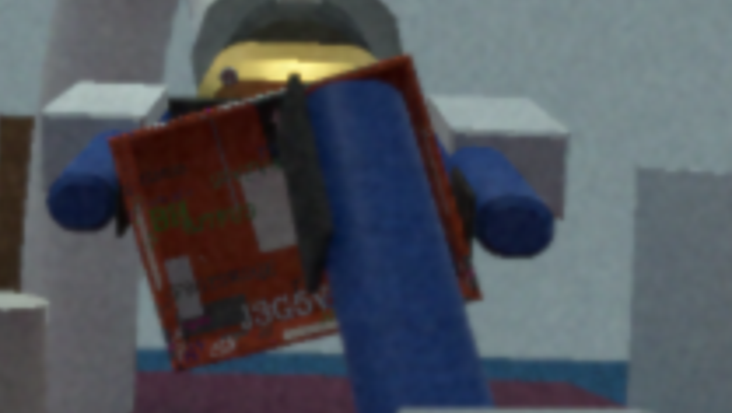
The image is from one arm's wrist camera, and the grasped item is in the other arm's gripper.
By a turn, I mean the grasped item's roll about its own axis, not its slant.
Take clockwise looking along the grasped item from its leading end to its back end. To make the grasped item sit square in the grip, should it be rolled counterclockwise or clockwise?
Clockwise

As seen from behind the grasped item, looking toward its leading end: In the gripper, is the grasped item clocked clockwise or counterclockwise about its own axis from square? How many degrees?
Clockwise, 18°

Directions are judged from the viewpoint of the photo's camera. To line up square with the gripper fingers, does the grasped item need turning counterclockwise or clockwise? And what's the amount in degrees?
Clockwise, 18°

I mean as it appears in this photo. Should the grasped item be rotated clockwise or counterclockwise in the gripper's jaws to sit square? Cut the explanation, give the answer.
Clockwise
